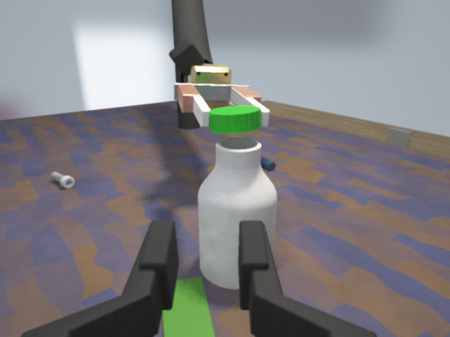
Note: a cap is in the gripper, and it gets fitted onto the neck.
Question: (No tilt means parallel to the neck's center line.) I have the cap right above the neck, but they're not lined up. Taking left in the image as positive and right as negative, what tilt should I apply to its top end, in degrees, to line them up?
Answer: -5°
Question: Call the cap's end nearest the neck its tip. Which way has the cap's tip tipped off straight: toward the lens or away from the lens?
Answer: Toward the lens, by 2°.
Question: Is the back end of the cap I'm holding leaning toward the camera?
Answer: No.
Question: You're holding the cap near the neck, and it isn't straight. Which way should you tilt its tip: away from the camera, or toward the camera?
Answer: away
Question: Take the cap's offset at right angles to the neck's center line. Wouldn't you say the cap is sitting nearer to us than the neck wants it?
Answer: No
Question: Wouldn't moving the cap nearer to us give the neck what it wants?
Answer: Yes
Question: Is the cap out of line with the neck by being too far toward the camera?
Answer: No
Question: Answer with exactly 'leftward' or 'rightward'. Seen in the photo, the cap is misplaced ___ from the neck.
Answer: leftward
